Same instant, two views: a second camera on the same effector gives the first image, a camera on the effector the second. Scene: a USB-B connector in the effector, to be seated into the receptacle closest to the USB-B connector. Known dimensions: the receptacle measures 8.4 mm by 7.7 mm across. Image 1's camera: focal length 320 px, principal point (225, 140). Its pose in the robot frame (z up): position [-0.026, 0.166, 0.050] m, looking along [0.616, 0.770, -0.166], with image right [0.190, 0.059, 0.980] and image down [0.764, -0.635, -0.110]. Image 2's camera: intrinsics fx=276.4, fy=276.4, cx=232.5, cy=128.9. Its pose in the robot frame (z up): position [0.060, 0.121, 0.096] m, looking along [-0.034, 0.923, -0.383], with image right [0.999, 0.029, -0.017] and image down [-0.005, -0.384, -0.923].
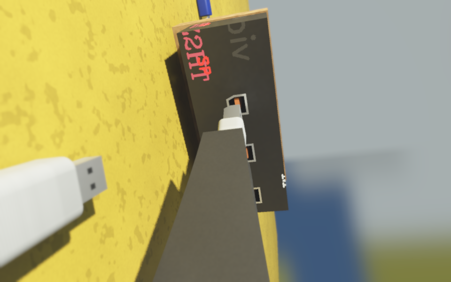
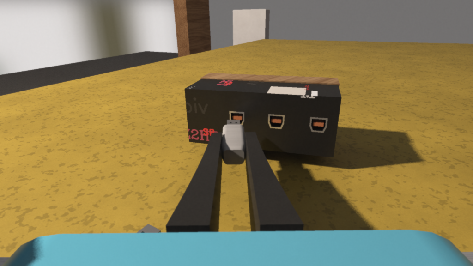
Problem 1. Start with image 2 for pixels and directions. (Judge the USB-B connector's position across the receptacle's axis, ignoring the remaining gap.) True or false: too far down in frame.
True
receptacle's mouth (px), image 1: (237, 105)
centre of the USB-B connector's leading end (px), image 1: (233, 112)
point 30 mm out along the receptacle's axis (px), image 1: (232, 130)
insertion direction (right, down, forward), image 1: [0.10, -0.43, 0.90]
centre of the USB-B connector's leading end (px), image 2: (233, 125)
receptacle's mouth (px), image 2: (236, 118)
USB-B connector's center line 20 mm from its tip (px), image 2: (233, 137)
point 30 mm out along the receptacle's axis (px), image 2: (223, 136)
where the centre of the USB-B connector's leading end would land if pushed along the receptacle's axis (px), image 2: (236, 120)
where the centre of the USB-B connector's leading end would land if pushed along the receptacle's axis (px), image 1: (234, 105)
